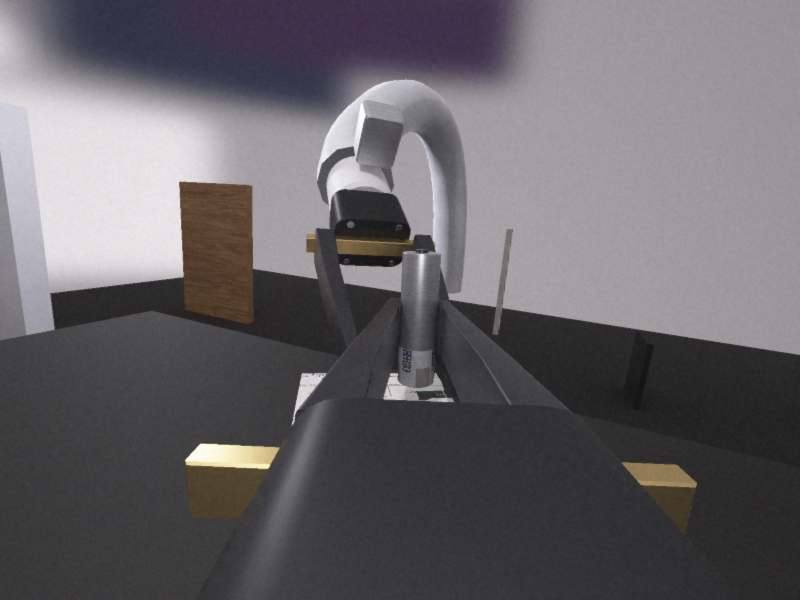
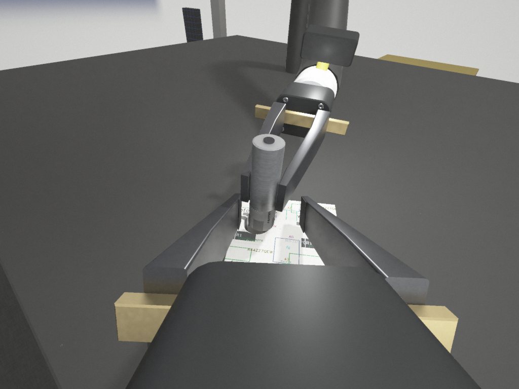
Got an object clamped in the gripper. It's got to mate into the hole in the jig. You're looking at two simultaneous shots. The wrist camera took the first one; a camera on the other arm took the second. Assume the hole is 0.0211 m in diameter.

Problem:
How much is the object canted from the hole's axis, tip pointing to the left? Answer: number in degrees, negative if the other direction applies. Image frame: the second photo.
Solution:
+2
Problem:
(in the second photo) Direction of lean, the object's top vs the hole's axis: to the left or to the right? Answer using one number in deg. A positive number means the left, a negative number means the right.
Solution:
-2
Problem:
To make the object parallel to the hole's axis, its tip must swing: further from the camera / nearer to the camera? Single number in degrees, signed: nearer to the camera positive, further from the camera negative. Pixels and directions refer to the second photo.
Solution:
+1
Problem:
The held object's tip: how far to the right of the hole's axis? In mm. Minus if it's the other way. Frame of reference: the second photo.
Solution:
+3.1
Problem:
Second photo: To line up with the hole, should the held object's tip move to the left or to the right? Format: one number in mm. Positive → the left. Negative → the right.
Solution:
+3.1
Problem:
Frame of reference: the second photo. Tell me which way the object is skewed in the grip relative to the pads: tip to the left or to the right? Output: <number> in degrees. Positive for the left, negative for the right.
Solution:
0
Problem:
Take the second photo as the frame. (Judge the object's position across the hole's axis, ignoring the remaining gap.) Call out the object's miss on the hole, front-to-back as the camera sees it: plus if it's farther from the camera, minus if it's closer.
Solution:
-9.0 mm
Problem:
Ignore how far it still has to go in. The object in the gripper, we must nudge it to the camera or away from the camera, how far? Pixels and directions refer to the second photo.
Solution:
Away from the camera, 9.0 mm.
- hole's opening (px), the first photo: [425, 408]
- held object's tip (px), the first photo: [415, 380]
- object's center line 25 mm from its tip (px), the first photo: [417, 333]
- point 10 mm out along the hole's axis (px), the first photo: [427, 389]
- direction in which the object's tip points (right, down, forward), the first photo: [-0.04, 0.98, 0.21]
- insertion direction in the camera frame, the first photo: [-0.08, 0.97, 0.21]
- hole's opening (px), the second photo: [257, 222]
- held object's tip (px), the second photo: [261, 221]
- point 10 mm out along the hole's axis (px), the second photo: [257, 213]
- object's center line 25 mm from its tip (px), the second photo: [263, 195]
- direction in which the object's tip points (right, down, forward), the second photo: [-0.06, 0.75, 0.66]
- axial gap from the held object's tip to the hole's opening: 10.7 mm
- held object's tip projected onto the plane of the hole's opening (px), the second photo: [260, 231]
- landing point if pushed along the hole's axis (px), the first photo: [413, 399]
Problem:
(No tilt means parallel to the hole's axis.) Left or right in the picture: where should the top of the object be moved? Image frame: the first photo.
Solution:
Right
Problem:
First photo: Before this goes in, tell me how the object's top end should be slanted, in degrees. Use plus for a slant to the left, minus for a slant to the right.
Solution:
-2°
